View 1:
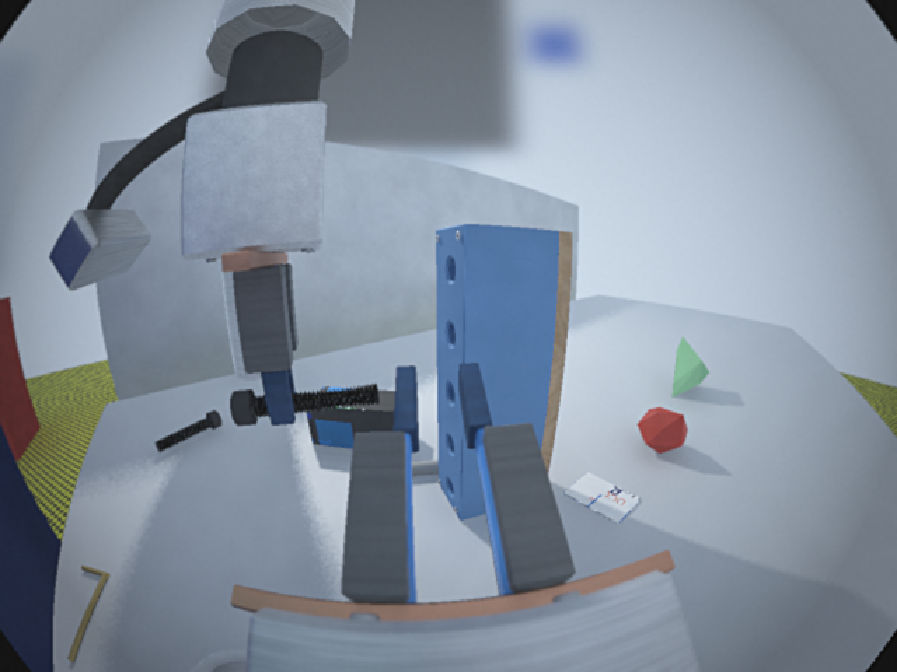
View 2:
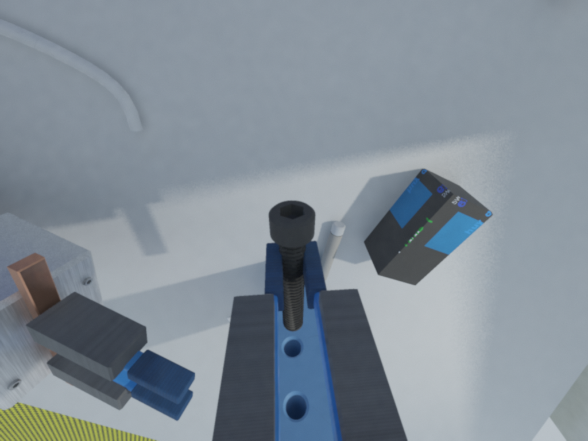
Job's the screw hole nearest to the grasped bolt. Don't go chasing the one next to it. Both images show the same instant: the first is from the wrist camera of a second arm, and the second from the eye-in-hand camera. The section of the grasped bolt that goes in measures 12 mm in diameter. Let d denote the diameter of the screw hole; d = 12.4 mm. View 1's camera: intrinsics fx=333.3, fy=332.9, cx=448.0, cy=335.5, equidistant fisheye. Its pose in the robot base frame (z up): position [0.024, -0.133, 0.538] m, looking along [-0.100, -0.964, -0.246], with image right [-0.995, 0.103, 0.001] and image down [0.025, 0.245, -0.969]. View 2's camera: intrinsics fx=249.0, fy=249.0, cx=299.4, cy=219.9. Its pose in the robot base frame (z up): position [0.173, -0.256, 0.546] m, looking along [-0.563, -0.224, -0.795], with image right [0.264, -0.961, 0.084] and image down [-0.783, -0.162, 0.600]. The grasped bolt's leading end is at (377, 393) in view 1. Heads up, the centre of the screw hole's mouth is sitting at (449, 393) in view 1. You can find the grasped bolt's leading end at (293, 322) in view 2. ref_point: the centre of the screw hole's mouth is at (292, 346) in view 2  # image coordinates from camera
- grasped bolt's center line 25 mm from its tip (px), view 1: (330, 399)
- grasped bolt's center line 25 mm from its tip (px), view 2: (292, 295)
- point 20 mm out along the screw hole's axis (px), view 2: (292, 331)
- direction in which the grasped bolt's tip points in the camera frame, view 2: [-0.01, 0.80, 0.60]
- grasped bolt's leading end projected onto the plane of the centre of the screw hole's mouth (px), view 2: (293, 355)
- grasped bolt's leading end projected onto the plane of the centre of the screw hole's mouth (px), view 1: (449, 384)
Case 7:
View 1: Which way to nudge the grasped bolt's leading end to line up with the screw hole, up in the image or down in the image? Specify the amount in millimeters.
down, 5.3 mm
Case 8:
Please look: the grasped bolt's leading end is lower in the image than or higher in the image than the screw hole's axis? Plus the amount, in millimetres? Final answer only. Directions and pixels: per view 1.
higher, 5.3 mm
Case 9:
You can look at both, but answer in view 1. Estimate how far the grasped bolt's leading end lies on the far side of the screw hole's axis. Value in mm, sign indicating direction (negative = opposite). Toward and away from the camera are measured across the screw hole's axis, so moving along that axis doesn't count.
-2.4
